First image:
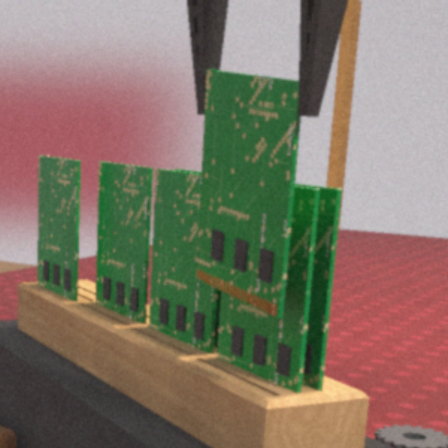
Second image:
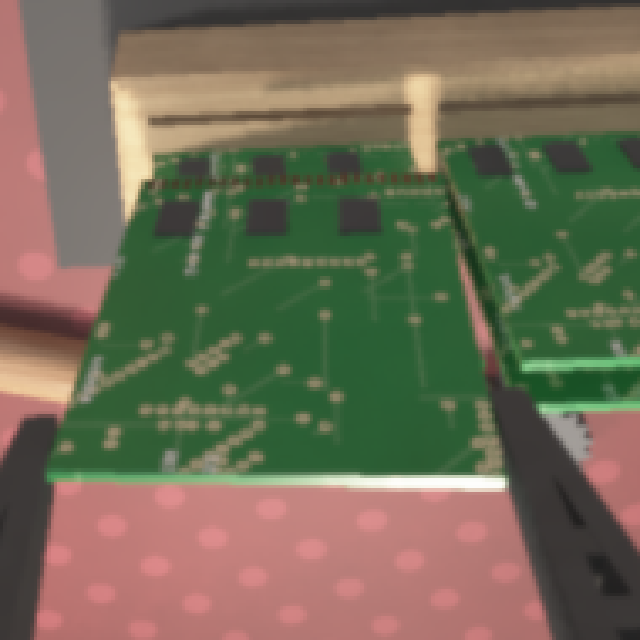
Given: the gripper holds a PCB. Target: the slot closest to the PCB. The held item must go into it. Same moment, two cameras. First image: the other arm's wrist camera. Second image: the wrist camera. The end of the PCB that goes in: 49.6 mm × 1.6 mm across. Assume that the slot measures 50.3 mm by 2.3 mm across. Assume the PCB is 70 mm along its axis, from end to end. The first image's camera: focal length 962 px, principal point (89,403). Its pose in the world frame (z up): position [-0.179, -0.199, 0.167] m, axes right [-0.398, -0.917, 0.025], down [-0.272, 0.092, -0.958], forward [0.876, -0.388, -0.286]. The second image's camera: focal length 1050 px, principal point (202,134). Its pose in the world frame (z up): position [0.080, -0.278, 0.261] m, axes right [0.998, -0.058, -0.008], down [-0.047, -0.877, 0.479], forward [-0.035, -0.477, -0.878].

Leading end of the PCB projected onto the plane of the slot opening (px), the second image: (279,105)
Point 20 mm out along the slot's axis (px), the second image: (286,168)
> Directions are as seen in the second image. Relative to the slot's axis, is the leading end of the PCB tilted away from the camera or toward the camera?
Away
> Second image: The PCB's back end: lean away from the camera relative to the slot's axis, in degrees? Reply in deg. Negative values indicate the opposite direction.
-4
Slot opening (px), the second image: (280,115)
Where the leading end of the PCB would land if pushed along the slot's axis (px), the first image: (230,376)
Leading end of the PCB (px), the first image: (236,297)
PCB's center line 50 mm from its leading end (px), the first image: (247,141)
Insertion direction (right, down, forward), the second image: [0.01, -0.48, 0.88]
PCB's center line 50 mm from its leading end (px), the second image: (276,366)
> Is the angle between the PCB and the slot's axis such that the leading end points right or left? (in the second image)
Right
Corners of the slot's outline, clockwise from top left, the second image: (148,116), (413,103), (412,114), (149,126)
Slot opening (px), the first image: (235,375)
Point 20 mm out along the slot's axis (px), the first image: (240,317)
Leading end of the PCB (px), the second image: (288,178)
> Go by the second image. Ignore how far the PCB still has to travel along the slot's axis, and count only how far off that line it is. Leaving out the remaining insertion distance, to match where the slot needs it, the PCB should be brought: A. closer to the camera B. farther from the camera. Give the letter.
B
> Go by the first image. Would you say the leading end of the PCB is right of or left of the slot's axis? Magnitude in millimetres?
Left, 1.7 mm
